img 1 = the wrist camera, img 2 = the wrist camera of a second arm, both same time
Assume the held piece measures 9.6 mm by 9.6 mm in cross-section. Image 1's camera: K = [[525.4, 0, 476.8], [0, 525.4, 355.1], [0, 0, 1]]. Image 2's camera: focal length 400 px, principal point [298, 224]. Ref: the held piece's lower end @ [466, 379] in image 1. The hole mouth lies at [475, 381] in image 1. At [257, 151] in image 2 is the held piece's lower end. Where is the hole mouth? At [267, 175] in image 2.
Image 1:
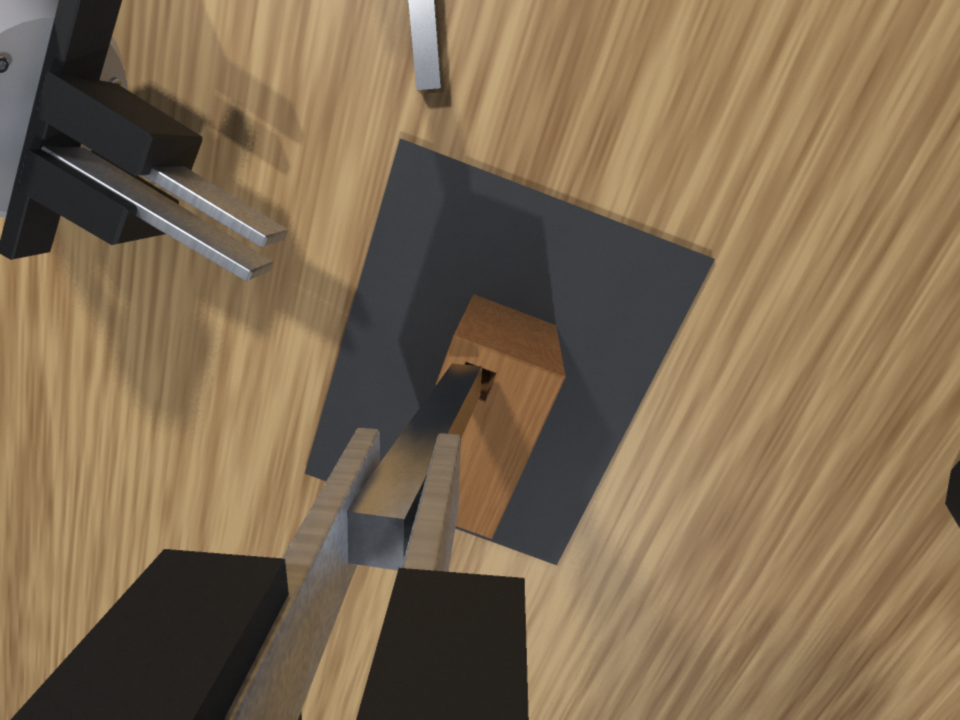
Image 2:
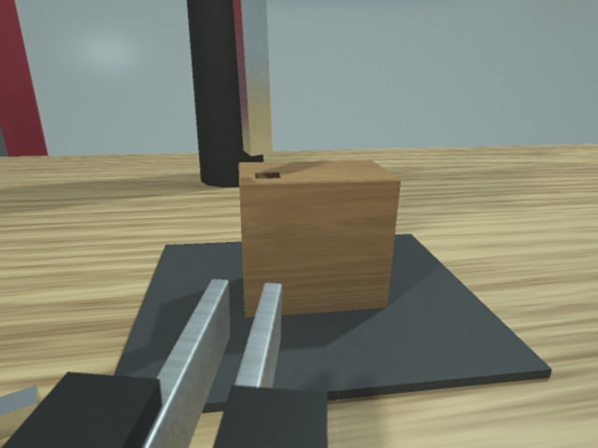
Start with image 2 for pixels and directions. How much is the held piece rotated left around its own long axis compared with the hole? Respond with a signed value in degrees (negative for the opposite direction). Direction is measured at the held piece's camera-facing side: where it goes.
-17.3
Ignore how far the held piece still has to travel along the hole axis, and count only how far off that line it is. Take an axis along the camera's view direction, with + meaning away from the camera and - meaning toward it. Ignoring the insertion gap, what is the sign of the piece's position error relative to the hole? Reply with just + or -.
-
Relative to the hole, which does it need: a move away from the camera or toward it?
away
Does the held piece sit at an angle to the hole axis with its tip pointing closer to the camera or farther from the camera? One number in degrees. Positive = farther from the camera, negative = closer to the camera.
+4.4
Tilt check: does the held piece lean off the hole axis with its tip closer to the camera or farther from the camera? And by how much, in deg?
4.4° farther
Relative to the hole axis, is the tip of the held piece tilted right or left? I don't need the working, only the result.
Right
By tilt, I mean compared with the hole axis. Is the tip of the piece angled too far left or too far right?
Too far right
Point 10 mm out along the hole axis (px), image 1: [472, 393]
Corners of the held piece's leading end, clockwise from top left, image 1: [451, 363], [482, 366], [480, 395], [450, 392]
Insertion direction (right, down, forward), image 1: [0.09, -0.32, 0.94]
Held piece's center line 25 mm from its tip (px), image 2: [254, 90]
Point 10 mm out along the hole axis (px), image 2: [267, 153]
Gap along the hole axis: 11 mm
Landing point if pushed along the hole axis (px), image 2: [258, 177]
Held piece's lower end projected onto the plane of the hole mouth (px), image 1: [469, 367]
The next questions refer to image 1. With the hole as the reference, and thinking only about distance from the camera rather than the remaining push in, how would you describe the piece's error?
Closer to the camera than the target
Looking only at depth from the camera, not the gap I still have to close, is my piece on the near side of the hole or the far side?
It's on the near side.
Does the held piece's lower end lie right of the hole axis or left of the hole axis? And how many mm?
3 mm left
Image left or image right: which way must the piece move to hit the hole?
Image right
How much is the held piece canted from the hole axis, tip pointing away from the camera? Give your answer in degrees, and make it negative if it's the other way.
+2.4
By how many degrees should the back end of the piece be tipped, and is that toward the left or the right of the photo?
4.1°, toward the right.
